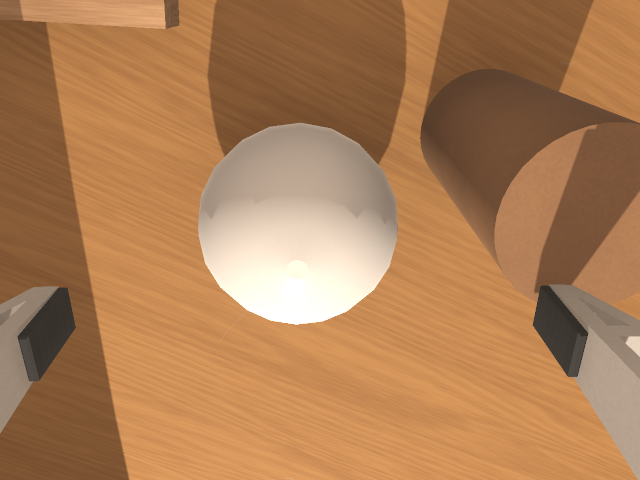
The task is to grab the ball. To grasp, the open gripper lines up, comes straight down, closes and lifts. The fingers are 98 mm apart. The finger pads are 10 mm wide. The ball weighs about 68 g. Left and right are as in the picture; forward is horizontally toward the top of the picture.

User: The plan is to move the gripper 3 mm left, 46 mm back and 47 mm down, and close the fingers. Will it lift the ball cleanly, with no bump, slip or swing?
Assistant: No.

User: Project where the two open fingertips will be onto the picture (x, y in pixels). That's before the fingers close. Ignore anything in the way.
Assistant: [146, 352] and [448, 350]

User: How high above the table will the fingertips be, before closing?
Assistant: 38 mm
